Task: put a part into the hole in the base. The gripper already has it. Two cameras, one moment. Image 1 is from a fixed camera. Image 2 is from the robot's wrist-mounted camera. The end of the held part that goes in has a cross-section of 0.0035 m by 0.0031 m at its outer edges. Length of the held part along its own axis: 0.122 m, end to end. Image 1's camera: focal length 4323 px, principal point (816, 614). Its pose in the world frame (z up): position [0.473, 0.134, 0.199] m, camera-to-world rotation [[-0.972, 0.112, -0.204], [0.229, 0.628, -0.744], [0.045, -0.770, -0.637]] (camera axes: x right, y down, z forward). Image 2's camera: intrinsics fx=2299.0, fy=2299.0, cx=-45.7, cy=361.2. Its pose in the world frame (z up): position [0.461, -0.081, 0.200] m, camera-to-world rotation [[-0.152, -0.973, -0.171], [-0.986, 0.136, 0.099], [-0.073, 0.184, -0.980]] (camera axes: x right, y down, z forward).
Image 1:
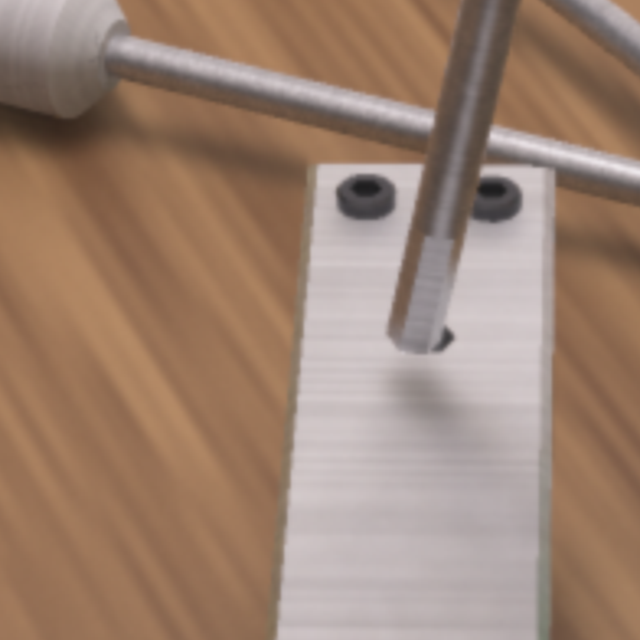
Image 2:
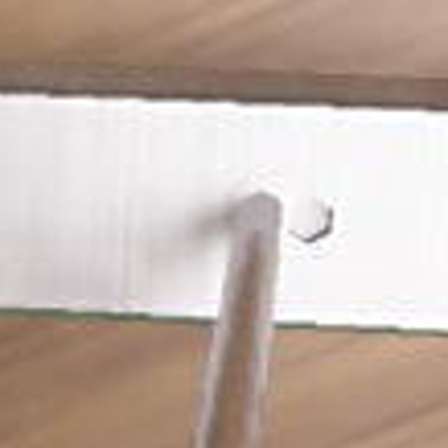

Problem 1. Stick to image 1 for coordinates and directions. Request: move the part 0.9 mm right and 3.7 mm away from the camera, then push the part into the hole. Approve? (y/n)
No. Tilt the part's rear end 10.6° left and 5.8° away from the camera, pivoting on its tip. Then make that move, and guide it straight in.
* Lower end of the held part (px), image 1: (412, 339)
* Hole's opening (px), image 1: (427, 337)
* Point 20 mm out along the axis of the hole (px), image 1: (423, 75)
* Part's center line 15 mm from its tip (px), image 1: (454, 159)
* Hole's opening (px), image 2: (310, 220)
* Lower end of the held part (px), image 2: (261, 211)
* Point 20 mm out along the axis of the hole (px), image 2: (335, 259)
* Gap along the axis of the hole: 2.5 mm
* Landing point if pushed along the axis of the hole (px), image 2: (259, 207)
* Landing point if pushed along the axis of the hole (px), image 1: (413, 371)
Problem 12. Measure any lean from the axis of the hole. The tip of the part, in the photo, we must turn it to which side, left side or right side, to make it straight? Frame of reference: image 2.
left
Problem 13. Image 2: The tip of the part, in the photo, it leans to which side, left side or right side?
right
